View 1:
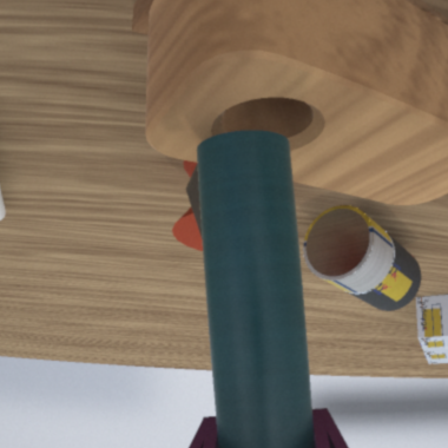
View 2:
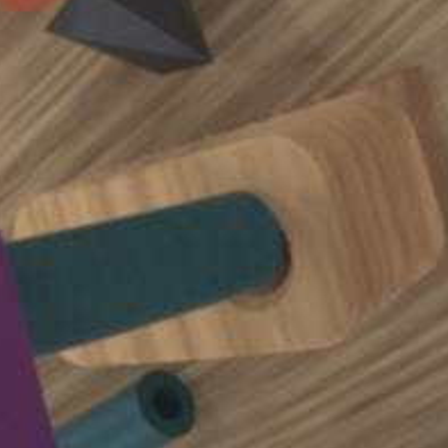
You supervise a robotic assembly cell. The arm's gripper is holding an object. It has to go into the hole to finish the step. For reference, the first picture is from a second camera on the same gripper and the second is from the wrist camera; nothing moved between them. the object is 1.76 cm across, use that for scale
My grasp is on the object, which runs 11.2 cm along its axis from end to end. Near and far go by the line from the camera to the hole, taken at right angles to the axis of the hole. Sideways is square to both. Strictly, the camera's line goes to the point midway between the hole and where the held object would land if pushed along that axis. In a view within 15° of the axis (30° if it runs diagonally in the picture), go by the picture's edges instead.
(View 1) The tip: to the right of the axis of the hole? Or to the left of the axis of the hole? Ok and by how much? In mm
left, 5.1 mm
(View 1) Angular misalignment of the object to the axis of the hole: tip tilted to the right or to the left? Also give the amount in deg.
0 degrees
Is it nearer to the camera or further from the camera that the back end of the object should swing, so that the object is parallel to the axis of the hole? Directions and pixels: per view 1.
nearer
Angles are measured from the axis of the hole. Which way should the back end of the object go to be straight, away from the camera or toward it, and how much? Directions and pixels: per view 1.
Toward the camera, 9 degrees.
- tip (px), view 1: [243, 146]
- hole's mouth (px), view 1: [268, 128]
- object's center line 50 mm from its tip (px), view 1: [264, 413]
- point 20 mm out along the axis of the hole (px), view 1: [277, 225]
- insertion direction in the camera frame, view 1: [-0.07, -0.98, 0.20]
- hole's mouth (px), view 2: [242, 253]
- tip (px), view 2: [243, 240]
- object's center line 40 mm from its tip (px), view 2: [50, 293]
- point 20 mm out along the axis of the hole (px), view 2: [167, 293]
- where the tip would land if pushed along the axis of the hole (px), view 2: [255, 234]
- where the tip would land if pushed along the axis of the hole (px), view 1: [241, 130]
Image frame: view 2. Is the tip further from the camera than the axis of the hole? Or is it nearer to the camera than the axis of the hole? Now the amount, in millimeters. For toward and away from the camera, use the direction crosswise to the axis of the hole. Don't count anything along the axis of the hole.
nearer, 4.7 mm
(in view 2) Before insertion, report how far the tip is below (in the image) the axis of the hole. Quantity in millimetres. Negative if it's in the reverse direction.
-1.9
